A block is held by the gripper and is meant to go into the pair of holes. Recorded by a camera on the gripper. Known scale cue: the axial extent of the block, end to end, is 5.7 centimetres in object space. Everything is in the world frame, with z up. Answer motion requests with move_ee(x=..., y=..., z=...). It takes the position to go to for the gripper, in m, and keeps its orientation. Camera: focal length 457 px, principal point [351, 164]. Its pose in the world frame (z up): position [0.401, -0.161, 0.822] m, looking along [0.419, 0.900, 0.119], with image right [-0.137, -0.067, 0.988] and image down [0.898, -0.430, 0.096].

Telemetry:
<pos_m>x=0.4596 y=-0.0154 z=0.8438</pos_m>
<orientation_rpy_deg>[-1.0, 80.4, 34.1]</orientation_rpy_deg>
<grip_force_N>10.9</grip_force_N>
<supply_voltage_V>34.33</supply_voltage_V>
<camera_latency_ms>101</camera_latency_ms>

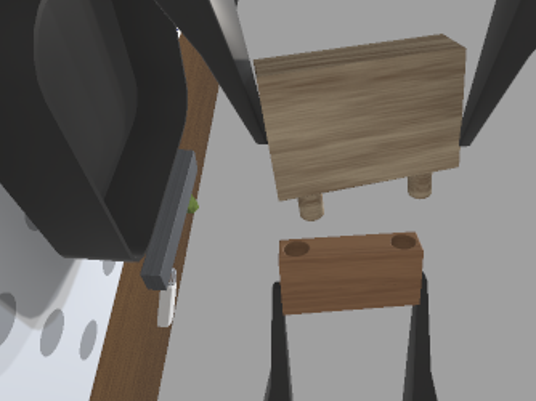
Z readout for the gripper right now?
0.8438 m
